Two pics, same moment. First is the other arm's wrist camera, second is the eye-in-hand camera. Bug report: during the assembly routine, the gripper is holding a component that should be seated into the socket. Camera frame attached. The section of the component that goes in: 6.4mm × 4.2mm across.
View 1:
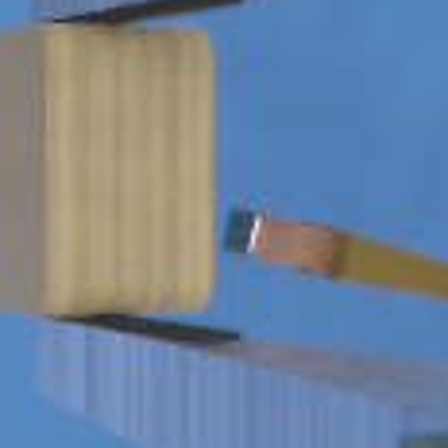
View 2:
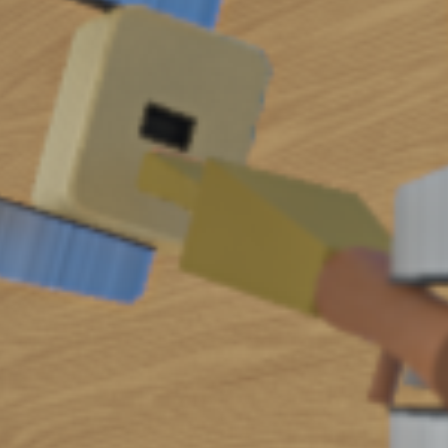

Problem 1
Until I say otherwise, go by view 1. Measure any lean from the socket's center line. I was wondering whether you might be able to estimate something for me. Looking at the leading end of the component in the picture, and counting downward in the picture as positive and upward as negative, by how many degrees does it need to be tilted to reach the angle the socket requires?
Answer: +13°

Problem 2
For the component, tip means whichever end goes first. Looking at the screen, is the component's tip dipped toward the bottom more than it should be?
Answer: No

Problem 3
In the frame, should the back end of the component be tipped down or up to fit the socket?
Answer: up

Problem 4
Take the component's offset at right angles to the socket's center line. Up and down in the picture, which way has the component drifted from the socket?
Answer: Down
